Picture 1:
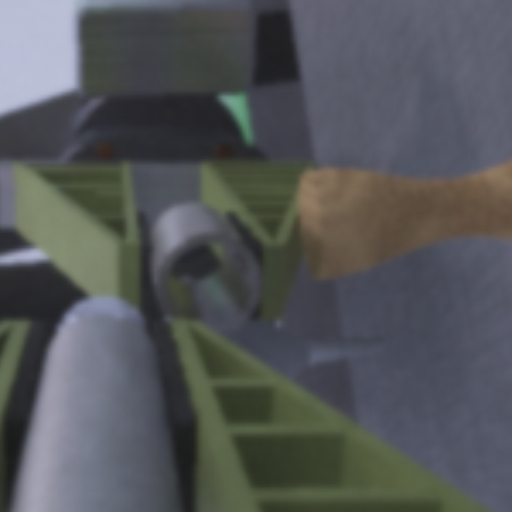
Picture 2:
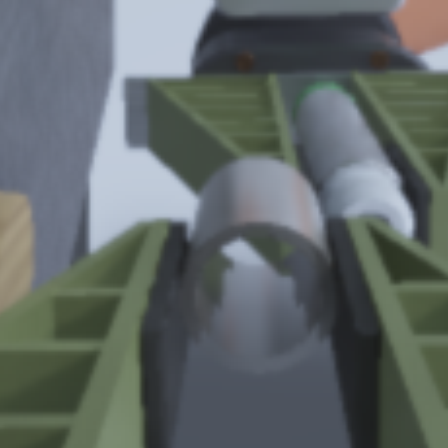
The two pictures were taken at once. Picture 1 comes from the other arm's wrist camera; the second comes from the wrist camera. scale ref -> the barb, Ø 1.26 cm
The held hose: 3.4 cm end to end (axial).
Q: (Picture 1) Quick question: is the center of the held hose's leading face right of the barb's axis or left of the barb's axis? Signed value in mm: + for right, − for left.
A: 15.8

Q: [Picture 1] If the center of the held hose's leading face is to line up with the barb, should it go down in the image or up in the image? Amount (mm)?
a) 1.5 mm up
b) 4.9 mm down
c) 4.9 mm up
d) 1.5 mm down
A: b
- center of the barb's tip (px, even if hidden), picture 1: (103, 333)
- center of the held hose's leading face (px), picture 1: (209, 285)
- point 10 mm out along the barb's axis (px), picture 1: (104, 316)
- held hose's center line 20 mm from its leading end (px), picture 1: (198, 261)
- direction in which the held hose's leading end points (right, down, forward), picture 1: [-0.01, 0.26, -0.96]
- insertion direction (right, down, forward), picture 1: [-0.01, 0.26, -0.96]
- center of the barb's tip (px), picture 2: (371, 233)
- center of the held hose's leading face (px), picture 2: (257, 217)
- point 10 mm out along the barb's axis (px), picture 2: (379, 252)
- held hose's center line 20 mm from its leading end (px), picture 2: (258, 260)
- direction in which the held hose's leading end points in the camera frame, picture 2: [0.01, -0.26, 0.97]
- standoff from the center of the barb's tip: 9.4 mm
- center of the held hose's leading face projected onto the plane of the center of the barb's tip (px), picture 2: (257, 201)
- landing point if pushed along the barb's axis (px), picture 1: (215, 299)
